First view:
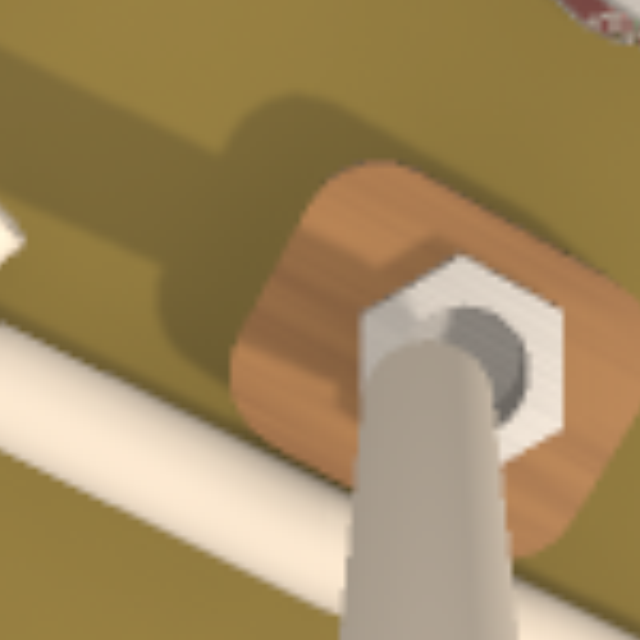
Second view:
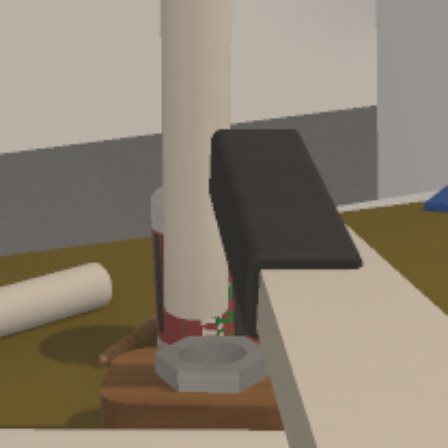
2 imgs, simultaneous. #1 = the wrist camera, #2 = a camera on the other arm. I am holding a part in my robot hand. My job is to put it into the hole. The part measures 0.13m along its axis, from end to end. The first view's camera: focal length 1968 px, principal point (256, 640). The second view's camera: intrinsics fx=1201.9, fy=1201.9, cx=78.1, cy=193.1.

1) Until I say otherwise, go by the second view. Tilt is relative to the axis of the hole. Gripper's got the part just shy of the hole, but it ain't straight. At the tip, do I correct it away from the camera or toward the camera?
Toward

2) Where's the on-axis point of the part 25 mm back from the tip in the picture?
(196, 215)

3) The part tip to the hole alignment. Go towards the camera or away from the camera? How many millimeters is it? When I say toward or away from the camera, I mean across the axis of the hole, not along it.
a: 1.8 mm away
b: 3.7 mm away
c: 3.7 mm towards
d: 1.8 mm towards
b

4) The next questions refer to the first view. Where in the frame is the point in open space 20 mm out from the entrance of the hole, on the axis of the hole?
(468, 394)

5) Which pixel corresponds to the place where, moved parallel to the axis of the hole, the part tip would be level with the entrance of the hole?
(424, 388)

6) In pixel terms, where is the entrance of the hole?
(461, 373)

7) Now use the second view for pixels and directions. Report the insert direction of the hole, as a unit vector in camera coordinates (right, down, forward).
[0.06, 0.98, 0.21]

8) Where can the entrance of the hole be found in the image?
(212, 353)

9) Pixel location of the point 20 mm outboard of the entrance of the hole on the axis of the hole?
(209, 280)

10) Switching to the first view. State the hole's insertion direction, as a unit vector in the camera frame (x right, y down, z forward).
[0.06, -0.26, 0.96]

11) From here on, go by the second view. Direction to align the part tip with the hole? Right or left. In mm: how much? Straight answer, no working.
3.7 mm right

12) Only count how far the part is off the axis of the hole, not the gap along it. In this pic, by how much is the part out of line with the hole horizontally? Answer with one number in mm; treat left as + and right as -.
+3.7 mm

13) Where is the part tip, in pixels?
(196, 305)

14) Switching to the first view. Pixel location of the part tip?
(427, 404)

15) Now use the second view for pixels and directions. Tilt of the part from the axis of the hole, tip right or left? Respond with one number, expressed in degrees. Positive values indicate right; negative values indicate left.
-2

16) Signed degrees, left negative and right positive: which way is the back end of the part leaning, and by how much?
+2°

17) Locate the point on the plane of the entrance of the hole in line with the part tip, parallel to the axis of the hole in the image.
(198, 358)

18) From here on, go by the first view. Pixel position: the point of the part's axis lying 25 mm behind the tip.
(427, 468)
